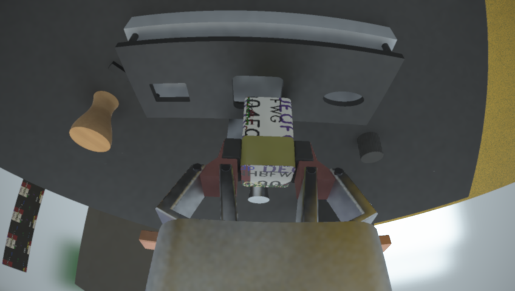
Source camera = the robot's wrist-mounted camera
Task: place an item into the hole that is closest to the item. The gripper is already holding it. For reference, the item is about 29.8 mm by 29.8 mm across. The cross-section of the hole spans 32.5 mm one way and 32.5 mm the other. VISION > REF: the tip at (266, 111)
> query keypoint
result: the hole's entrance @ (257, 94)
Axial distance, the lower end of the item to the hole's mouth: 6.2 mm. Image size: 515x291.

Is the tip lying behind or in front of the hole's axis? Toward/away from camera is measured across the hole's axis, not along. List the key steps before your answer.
Tip at (266, 111), hole at (257, 94)
Gap along the axis ≈ 6.2 mm
Pushed straight in, it lands at (266, 104)
Its miss has a component of 10.7 px away from the viewer
Scale that way ≈ 0.98 px/mm
Offset = 10.7 / 0.98 = 10.9 mm
So: Behind
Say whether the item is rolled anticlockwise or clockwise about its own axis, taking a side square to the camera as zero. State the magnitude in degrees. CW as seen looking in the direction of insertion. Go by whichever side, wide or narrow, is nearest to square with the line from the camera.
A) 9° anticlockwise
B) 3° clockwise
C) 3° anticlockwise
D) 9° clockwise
B
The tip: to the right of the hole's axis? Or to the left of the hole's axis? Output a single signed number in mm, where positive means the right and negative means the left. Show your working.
Tip at (266, 111), hole at (257, 94)
Gap along the axis ≈ 6.2 mm
Pushed straight in, it lands at (266, 104)
Its miss has a component of 9.8 px to the right
Scale that way ≈ 1.48 px/mm
Offset = 9.8 / 1.48 = 6.6 mm
So: 6.6
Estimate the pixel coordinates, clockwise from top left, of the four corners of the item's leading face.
(244, 96), (291, 98), (286, 125), (245, 123)
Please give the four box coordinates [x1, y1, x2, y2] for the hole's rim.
[231, 75, 284, 110]
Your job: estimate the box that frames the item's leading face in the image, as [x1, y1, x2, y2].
[244, 96, 291, 125]
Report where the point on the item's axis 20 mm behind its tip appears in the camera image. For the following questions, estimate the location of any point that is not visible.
(266, 136)
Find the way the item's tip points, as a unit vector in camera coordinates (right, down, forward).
[0.02, -0.86, 0.51]
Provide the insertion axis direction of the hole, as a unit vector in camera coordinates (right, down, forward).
[0.02, -0.86, 0.51]
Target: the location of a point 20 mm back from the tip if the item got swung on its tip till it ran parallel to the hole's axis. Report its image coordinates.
(266, 136)
